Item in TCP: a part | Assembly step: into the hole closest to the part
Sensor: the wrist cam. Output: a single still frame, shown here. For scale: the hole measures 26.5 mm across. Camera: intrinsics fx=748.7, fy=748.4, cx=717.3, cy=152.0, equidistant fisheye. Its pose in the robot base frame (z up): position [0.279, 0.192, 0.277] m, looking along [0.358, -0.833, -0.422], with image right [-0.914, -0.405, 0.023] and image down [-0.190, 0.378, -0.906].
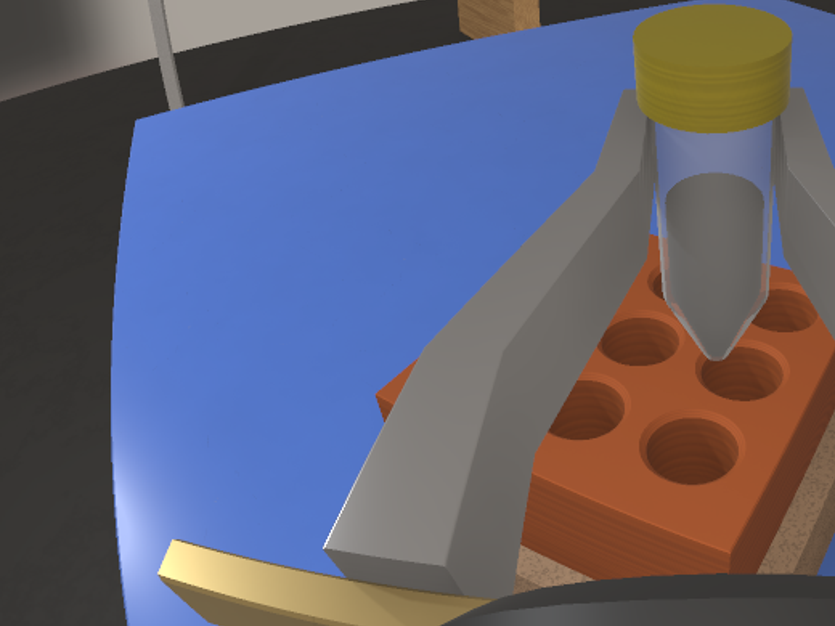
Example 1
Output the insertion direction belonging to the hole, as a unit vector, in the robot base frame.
[0.00, 0.00, -1.00]
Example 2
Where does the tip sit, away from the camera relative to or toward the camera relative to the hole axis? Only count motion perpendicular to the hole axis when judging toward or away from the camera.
toward
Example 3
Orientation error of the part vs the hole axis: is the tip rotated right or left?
right
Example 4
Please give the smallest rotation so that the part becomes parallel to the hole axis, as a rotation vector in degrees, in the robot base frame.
[7, 1, 0]
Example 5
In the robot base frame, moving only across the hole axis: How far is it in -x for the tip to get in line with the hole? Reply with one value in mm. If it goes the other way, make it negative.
-7.2
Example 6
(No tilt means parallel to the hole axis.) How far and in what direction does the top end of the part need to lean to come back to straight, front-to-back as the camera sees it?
7° away from the camera
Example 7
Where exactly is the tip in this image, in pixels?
(716, 351)
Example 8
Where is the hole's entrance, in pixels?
(692, 445)
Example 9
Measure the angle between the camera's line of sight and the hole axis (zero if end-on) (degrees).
43°
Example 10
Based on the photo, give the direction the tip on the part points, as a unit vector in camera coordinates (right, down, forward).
[0.01, 0.84, 0.54]
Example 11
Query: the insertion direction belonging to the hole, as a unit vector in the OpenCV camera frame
[-0.02, 0.91, 0.42]
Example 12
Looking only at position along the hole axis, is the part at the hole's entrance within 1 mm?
no
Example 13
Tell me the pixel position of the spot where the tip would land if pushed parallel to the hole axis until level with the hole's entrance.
(713, 456)
